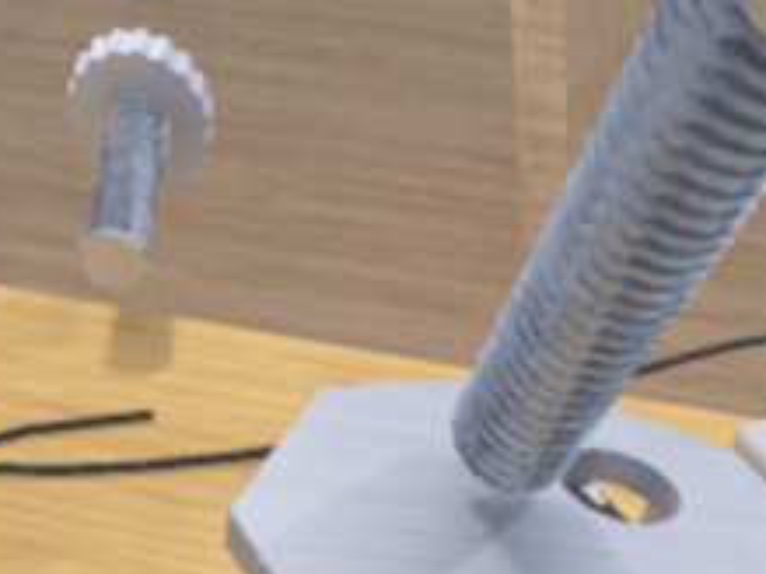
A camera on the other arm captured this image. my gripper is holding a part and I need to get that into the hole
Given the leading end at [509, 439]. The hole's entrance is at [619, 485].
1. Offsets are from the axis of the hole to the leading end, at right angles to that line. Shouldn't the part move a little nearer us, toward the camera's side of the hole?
No

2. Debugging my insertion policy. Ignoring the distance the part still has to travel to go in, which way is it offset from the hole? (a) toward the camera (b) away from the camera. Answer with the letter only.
a

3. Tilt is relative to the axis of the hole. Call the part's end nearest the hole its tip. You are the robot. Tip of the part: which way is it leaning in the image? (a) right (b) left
b

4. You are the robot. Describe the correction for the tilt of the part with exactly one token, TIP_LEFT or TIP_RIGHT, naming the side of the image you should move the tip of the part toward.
TIP_RIGHT

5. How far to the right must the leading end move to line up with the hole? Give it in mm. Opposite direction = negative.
18.9

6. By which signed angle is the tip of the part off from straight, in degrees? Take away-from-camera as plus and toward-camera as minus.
+28°

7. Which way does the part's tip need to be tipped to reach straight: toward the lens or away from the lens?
Toward the lens, by 28°.
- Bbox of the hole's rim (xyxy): [557, 448, 680, 524]
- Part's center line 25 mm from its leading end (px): [562, 352]
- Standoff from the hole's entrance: 6.6 mm
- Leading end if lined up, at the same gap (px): [631, 451]
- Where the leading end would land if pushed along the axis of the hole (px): [500, 475]
